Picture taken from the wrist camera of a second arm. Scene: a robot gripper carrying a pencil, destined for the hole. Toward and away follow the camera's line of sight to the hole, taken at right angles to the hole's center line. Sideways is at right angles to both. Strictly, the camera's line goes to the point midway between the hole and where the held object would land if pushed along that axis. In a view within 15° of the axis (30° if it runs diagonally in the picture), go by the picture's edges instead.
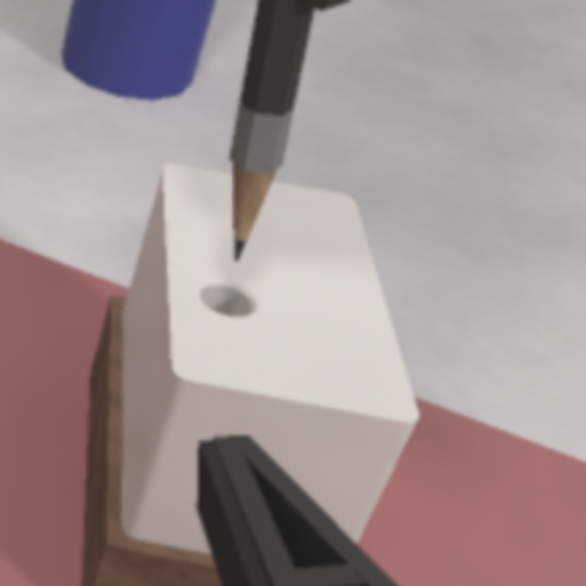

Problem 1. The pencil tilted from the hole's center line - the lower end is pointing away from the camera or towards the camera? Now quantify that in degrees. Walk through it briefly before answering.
If it were straight, the pencil would be seen about 57° from end-on
It's seen about 61° from end-on
Its top leans 61 - 57 = 4° away from the camera, so its lower end points towards the camera
Answer: Towards, 4 degrees
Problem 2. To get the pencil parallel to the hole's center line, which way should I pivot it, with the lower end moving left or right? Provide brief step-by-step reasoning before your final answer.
Lower end at (236, 260)
50 mm back along its center line: (279, 40)
If it were straight, that would be at (306, 51)
The difference has a component of 29.8 px left
At about 5.39 px/mm, that's 29.8 / 5.39 = 5.5 mm
Its top leans asin(5.5 / 50) = 6° that way, so its lower end points right
Answer: Left
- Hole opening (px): (227, 298)
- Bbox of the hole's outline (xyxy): [200, 281, 254, 315]
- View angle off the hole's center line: 56 degrees
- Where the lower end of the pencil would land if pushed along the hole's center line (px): (223, 298)
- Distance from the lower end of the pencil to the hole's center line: 1.0 mm
